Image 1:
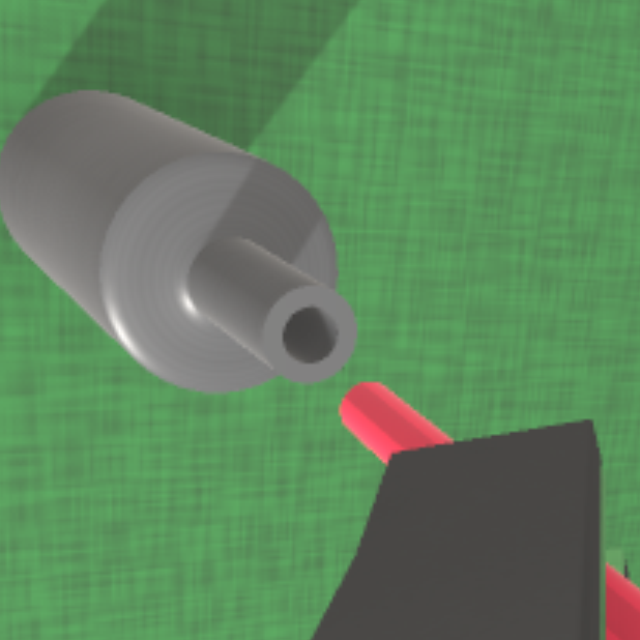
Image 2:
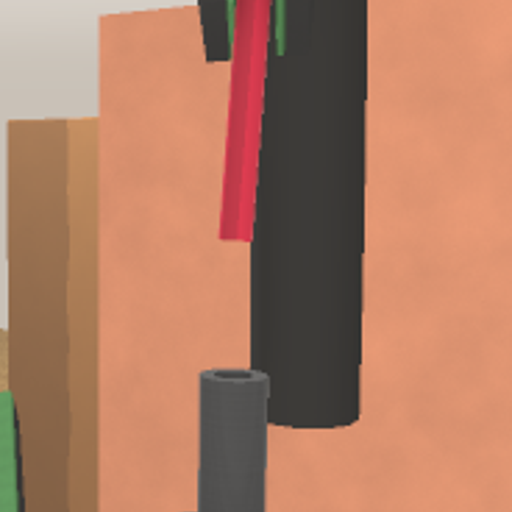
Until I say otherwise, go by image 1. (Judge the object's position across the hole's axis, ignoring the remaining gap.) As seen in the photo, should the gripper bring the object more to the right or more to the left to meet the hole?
It should bring it more to the right.
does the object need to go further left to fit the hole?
no
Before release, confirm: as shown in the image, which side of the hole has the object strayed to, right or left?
Left
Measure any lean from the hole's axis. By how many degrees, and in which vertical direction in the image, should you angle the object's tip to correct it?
2° up
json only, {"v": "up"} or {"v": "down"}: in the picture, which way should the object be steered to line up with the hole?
{"v": "up"}
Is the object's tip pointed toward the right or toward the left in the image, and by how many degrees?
Toward the right, 5°
